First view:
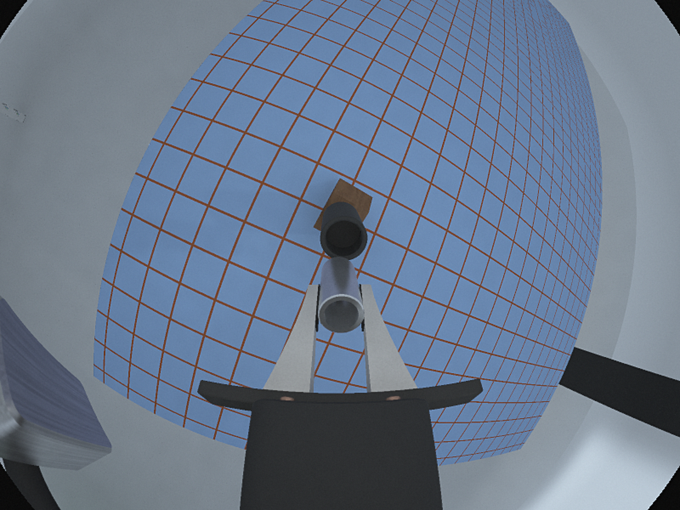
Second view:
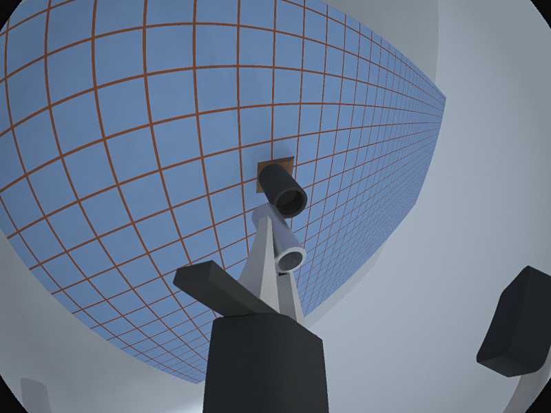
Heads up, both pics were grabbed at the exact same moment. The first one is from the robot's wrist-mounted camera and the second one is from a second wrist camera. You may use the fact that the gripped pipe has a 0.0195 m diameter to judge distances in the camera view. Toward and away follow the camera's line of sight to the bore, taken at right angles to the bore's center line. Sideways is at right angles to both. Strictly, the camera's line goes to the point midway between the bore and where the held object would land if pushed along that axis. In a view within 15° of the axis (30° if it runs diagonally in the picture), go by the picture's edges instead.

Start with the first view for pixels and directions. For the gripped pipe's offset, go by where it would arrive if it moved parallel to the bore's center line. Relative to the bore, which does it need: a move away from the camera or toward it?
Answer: toward
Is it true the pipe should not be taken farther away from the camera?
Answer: Yes
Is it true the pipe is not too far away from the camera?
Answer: No
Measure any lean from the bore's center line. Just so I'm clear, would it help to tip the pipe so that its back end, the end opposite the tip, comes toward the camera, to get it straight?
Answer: No
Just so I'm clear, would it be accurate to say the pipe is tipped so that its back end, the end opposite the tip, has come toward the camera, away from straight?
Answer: Yes
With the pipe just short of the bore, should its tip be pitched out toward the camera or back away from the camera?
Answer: Out toward the camera
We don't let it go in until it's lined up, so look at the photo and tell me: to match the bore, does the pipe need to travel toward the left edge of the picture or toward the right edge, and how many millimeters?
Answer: Toward the right edge, 5.1 mm
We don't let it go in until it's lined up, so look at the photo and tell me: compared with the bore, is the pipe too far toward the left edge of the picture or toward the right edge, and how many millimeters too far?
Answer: Toward the left edge, 5.1 mm
